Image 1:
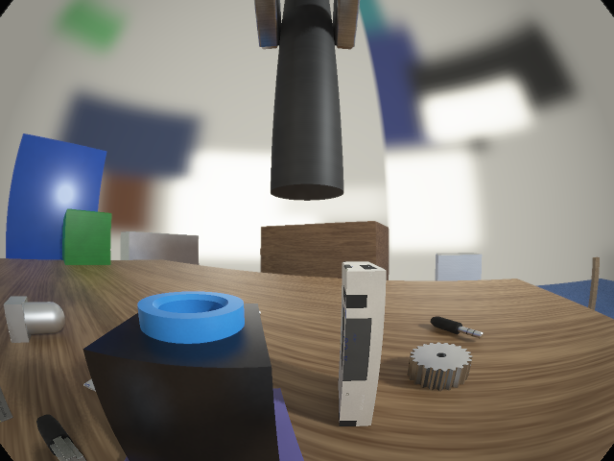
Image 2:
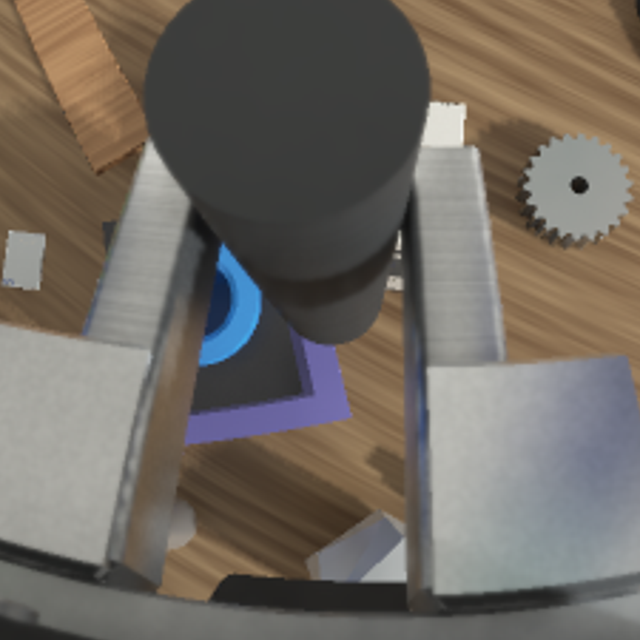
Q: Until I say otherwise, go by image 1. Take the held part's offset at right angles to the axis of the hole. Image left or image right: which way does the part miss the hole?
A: Image right

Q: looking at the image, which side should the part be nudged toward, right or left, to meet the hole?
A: left

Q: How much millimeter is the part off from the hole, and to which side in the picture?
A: 39.5 mm to the right

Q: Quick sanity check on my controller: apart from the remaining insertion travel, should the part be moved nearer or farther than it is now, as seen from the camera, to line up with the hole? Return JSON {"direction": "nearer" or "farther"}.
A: {"direction": "farther"}

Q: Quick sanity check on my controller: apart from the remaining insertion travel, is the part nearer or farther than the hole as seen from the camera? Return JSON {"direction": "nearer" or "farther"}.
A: {"direction": "nearer"}
